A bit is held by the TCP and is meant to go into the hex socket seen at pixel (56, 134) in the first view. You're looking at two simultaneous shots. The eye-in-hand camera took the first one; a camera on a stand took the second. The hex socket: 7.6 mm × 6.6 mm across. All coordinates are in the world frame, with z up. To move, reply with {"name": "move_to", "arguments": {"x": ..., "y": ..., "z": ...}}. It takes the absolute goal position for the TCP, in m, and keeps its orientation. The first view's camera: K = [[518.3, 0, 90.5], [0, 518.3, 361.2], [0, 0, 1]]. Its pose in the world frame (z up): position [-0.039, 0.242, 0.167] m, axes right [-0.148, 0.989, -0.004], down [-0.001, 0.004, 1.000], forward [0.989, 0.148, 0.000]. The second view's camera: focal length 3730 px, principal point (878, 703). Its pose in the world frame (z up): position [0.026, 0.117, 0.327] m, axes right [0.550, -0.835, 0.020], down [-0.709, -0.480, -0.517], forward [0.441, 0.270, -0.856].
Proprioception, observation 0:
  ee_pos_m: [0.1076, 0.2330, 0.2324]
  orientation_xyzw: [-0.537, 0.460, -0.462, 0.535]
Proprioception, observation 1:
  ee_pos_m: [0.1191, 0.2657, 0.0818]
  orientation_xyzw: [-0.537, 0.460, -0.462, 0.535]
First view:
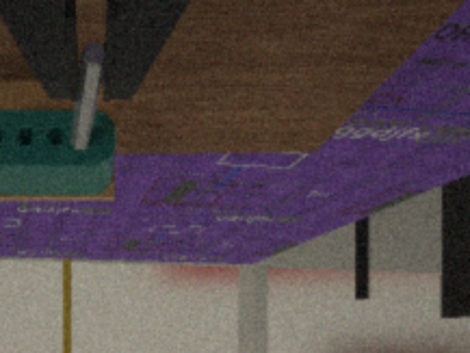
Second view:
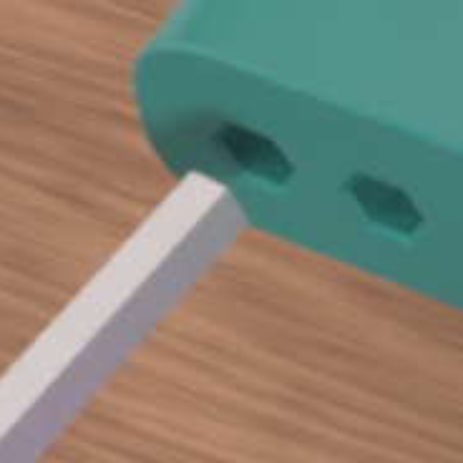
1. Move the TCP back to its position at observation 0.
{"name": "move_to", "arguments": {"x": 0.1076, "y": 0.2330, "z": 0.2324}}

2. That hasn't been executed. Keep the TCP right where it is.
{"name": "move_to", "arguments": {"x": 0.1191, "y": 0.2657, "z": 0.0818}}

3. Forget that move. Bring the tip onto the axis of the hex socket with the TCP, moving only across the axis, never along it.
{"name": "move_to", "arguments": {"x": 0.1205, "y": 0.2561, "z": 0.0748}}

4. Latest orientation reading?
[-0.537, 0.460, -0.462, 0.535]
